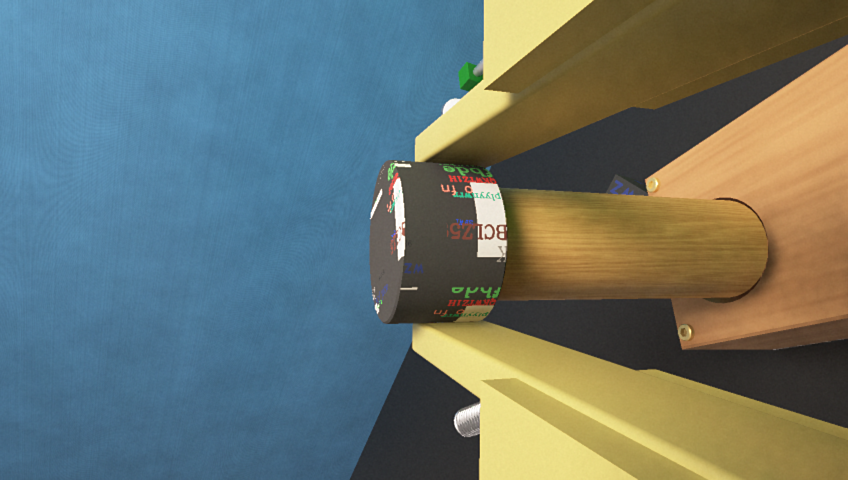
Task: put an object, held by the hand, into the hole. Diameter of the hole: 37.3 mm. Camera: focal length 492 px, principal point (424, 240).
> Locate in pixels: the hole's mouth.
(718, 250)
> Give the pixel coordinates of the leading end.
(721, 248)
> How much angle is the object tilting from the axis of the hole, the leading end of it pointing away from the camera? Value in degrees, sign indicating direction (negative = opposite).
+1
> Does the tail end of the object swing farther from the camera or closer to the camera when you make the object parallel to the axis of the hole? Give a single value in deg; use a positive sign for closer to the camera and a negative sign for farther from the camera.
-1
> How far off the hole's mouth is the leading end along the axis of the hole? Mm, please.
9.1 mm
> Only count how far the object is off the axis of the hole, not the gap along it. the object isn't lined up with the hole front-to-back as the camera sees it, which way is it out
forward, toward the camera
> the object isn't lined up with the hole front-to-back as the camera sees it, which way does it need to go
back, away from the camera
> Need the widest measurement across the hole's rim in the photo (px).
106 px
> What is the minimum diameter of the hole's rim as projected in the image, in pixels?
90 px
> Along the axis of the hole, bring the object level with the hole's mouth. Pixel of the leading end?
(743, 250)
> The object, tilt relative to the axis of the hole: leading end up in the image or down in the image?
up
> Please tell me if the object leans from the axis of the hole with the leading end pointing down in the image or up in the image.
up
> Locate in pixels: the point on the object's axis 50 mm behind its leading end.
(589, 246)
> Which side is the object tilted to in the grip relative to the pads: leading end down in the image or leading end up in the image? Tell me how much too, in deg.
0°
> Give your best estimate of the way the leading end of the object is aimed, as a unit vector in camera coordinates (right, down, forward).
[0.96, 0.02, 0.28]
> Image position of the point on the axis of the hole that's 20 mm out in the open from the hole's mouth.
(671, 246)
